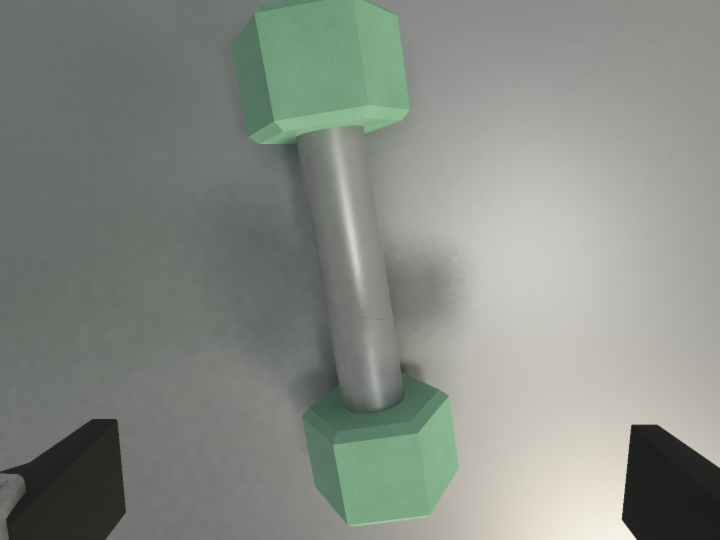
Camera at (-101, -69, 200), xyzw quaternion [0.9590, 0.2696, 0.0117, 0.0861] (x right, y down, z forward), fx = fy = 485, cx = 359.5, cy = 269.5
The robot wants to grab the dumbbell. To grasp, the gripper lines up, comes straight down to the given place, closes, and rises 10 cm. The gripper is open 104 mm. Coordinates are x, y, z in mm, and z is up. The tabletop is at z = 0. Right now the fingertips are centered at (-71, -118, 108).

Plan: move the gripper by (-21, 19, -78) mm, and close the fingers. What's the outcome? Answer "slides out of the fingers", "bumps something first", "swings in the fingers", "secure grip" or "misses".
slides out of the fingers
